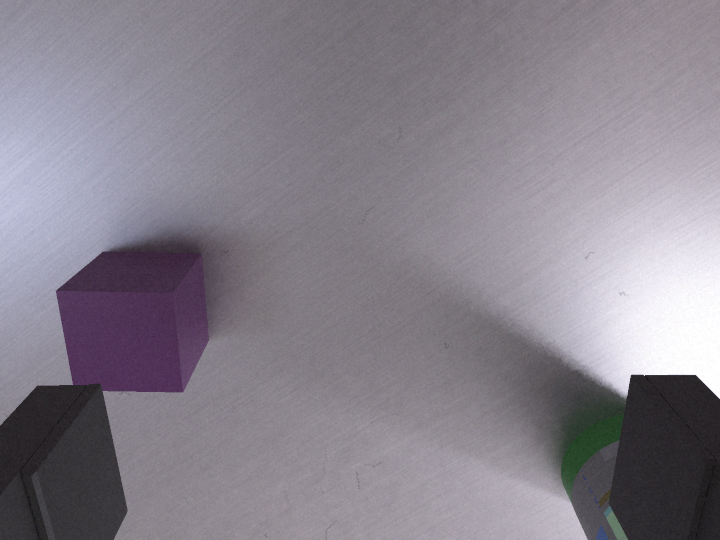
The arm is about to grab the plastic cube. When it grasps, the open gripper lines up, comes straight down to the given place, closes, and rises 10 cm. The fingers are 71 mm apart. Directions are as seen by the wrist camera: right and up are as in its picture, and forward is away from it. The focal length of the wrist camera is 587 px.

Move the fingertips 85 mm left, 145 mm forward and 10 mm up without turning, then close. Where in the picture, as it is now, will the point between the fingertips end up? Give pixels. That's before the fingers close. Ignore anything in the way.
(143, 309)

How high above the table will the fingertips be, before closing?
12 mm

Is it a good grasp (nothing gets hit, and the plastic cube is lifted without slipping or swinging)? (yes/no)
yes

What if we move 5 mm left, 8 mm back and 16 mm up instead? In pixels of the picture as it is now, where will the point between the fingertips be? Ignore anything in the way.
(330, 335)
